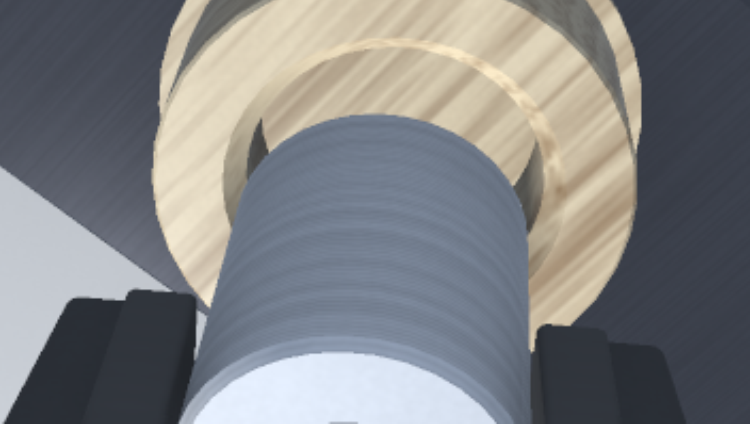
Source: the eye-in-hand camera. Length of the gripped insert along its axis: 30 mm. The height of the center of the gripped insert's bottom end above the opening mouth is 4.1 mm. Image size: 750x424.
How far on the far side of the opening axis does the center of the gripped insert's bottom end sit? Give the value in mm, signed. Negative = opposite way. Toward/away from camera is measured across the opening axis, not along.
2.5

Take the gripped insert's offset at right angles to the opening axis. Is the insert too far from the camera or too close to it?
Too far from the camera, by 2.5 mm.

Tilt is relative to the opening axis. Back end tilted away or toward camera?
away

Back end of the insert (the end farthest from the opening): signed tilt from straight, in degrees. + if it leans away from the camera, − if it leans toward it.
3°

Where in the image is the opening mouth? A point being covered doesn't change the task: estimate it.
(394, 191)

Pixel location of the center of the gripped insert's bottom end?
(381, 238)

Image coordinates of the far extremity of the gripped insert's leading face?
(372, 353)

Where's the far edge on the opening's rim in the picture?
(384, 315)

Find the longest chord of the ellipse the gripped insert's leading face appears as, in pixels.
292

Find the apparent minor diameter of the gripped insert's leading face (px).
238

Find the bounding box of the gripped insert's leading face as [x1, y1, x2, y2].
[235, 114, 527, 354]

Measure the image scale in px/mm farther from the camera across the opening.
9.1

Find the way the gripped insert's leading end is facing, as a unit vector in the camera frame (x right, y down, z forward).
[0.06, -0.39, 0.92]

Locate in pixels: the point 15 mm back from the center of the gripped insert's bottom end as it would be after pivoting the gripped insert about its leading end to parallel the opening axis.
(372, 345)

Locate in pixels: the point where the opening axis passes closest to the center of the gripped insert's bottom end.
(392, 216)

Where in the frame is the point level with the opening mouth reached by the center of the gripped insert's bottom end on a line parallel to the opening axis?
(383, 213)
